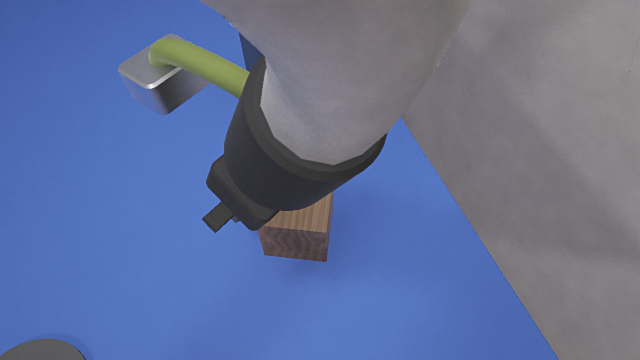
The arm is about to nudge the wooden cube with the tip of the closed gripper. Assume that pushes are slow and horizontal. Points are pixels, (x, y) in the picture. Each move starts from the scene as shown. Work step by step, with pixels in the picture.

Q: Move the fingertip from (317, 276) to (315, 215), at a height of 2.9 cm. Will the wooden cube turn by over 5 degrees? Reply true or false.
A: Center of mass: (298, 215)
Looking along the push, its line passes 1.6 cm right of the center of mass.
Pushing on the right turns it counterclockwise.
Answer: true

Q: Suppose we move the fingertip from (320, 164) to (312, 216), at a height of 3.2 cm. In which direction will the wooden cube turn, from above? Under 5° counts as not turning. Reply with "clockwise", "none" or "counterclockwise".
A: Center of mass: (298, 215)
Looking along the push, its line passes 1.3 cm left of the center of mass.
Pushing on the left turns it clockwise.
Answer: clockwise

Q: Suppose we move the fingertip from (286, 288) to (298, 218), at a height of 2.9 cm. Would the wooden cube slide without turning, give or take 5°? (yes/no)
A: Center of mass: (298, 215)
Looking along the push, its line passes 0.1 cm right of the center of mass.
That leaves almost no lever to turn it.
Answer: yes
